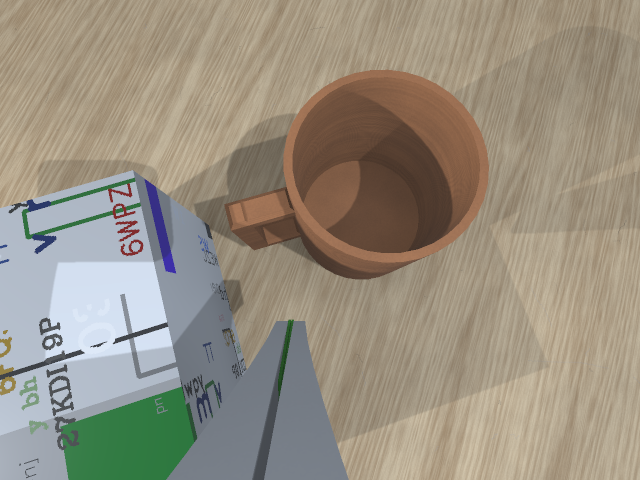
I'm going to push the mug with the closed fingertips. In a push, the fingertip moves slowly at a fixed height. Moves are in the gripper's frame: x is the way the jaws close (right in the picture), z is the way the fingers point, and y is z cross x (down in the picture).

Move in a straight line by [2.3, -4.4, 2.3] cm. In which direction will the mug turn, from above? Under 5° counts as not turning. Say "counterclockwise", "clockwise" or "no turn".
no turn

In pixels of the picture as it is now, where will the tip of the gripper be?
[351, 207]

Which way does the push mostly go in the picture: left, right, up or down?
up

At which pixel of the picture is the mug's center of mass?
[357, 202]

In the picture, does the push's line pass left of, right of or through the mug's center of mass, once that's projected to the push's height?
Through it
